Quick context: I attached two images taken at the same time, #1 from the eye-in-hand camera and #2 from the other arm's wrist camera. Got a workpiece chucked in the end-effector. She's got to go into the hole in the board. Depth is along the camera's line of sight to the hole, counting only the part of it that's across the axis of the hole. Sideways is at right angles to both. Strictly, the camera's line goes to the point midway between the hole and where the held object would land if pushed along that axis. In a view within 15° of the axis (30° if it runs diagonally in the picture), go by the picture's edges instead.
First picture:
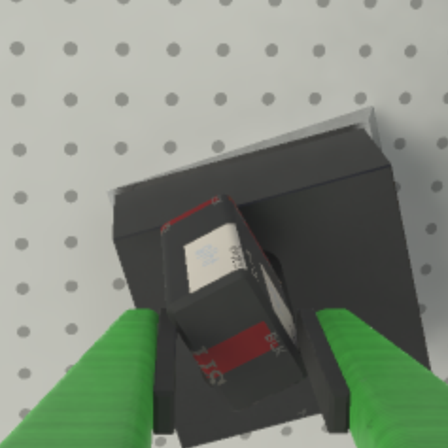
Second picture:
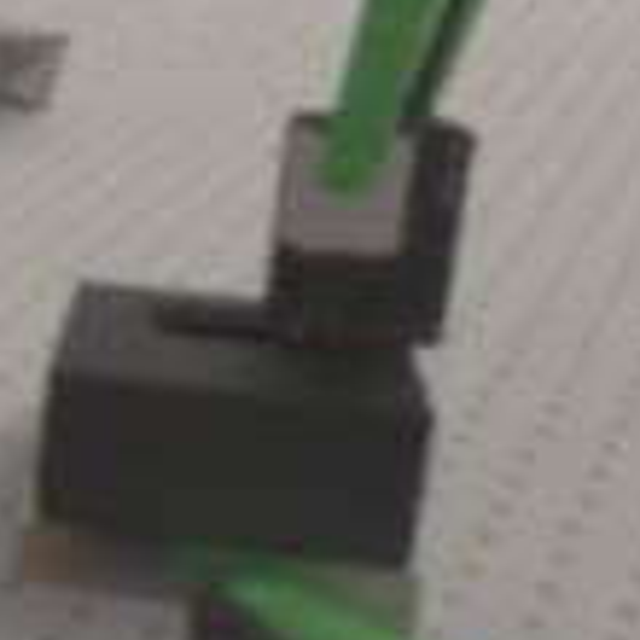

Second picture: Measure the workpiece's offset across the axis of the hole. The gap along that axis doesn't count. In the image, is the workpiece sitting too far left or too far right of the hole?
Right
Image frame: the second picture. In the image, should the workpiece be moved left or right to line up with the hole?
Left
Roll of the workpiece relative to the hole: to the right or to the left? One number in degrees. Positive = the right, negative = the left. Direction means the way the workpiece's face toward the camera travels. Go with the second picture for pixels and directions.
14
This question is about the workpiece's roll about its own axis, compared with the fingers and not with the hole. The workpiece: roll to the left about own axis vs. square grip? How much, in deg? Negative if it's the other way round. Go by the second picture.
-29
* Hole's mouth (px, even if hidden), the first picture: (241, 322)
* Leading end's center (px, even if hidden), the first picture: (221, 255)
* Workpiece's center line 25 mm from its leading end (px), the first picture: (239, 343)
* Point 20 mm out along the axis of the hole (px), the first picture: (257, 397)
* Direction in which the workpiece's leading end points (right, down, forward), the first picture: [-0.08, -0.36, 0.93]
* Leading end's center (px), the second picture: (348, 334)
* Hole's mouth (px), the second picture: (242, 325)
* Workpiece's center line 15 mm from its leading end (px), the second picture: (367, 210)
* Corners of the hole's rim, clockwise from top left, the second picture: (160, 303), (326, 320), (331, 349), (156, 330)
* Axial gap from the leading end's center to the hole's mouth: 0.1 mm
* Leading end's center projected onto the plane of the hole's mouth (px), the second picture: (348, 336)
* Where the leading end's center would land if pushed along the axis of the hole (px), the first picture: (221, 255)
